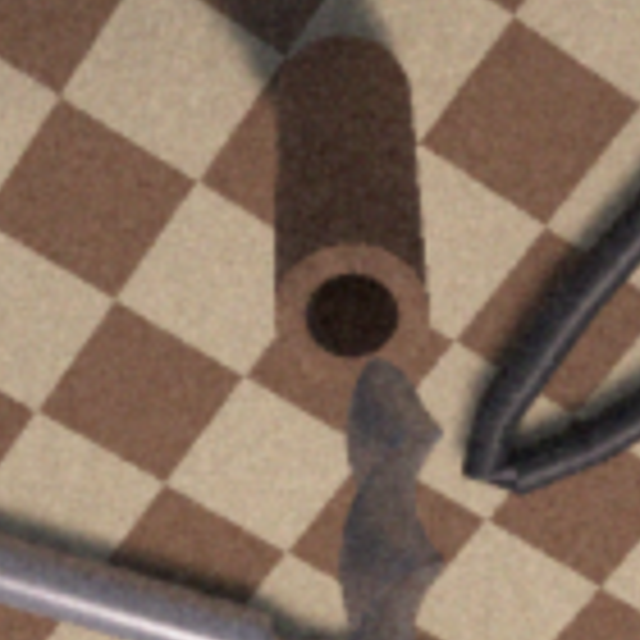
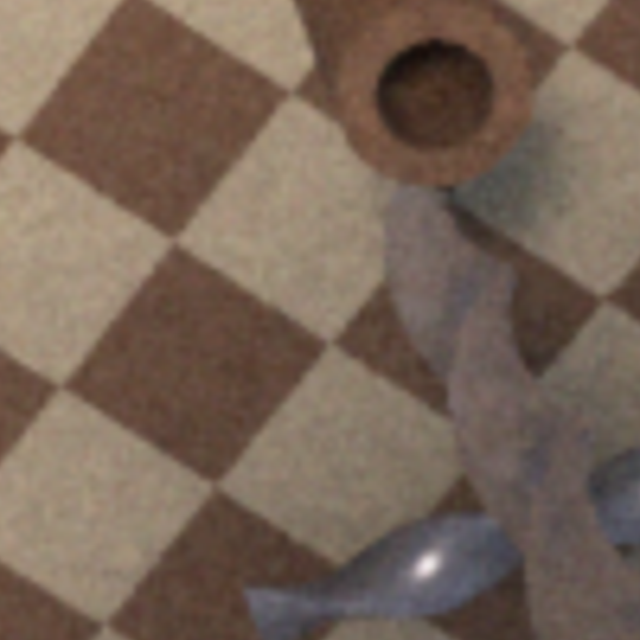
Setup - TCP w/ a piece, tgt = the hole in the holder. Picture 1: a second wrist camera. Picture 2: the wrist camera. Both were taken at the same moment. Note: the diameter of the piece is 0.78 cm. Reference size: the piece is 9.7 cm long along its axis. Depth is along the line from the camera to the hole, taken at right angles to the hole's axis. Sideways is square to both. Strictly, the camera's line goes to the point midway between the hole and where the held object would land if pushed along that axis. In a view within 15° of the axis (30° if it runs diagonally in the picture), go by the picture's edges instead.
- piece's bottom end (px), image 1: [395, 395]
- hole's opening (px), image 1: [351, 316]
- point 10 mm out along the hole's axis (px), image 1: [353, 372]
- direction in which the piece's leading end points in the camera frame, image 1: [0.00, -0.59, 0.81]
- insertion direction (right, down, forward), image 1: [-0.04, -0.62, 0.79]
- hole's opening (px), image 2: [434, 95]
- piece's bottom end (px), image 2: [428, 232]
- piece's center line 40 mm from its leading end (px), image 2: [579, 554]
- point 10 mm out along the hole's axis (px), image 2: [459, 151]
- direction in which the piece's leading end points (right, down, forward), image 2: [0.00, -0.31, 0.95]
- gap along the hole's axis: 18.0 mm
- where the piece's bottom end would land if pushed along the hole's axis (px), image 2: [385, 127]
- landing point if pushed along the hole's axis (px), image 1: [389, 291]
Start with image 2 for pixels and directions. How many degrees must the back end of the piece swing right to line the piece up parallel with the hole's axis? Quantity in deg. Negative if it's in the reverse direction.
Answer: -1
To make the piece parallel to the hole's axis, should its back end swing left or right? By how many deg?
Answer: left, 1 degree
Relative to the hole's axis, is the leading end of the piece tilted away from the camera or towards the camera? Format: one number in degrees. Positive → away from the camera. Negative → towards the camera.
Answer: -3
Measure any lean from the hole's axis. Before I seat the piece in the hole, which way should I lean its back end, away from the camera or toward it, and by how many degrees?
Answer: Toward the camera, by 3 degrees.
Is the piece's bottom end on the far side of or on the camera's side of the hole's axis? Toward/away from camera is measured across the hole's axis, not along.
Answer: far side
